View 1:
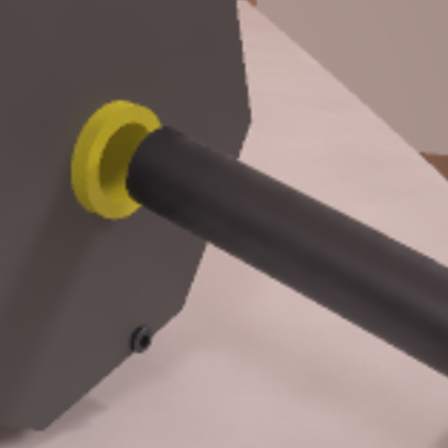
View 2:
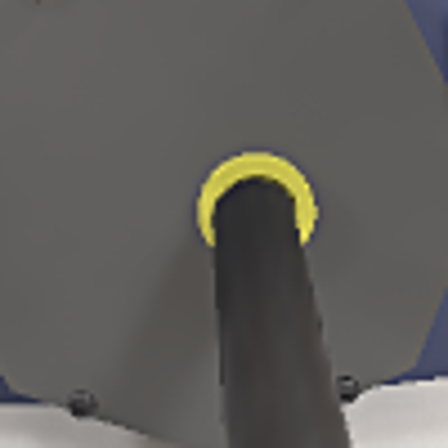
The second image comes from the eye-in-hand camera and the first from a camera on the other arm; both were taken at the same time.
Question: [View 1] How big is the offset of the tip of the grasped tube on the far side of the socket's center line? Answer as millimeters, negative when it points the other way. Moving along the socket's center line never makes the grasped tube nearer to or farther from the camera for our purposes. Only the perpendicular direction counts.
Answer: -1.4
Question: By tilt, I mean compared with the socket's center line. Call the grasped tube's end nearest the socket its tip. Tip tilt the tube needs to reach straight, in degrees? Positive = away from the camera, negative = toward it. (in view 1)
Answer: +4.6°
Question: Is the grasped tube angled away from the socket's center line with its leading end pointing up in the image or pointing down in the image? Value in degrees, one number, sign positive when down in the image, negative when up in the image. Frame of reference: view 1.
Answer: -7.6
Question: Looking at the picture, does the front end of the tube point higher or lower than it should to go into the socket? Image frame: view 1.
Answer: higher
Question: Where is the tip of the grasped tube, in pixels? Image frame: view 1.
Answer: [153, 165]
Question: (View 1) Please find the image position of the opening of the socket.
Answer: [126, 162]
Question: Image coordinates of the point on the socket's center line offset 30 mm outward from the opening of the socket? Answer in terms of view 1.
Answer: [232, 198]
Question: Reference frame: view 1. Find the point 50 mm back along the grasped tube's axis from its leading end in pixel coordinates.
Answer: [342, 264]
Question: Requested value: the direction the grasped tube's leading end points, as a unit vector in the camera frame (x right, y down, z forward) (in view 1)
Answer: [-0.65, -0.41, 0.64]
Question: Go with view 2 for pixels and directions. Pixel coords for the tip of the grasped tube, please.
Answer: [252, 217]
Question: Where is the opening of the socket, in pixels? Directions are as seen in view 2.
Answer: [256, 213]
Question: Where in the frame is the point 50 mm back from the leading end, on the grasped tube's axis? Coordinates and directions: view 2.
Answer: [270, 333]
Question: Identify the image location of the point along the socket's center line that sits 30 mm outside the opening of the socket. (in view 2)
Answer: [260, 254]
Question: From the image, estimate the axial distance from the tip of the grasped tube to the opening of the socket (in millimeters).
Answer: 8.5 mm
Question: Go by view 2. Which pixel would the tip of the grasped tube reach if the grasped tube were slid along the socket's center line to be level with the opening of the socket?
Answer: [252, 206]
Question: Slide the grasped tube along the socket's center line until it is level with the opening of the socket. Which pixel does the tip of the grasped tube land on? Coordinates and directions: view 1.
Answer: [124, 155]
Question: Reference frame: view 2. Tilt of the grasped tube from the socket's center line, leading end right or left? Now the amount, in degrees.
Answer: left, 1.9°
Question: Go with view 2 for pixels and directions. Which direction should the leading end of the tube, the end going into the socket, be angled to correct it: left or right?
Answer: right
